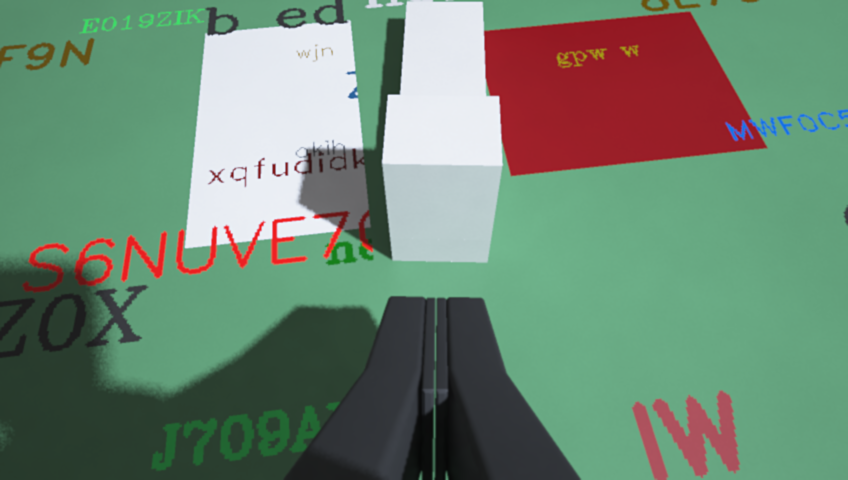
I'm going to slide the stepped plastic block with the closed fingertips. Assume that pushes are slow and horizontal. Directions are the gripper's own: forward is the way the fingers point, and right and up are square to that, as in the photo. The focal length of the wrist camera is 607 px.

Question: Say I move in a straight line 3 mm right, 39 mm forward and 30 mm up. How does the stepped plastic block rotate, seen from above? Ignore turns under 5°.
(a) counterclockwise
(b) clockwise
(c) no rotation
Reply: c

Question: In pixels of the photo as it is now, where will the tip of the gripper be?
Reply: (448, 170)

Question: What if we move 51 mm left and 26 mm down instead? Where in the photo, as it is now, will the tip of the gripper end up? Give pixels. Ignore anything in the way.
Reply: (225, 433)

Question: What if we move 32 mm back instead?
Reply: (434, 431)

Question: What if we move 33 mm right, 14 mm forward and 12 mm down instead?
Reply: (565, 358)

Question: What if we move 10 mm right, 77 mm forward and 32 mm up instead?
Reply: (468, 138)
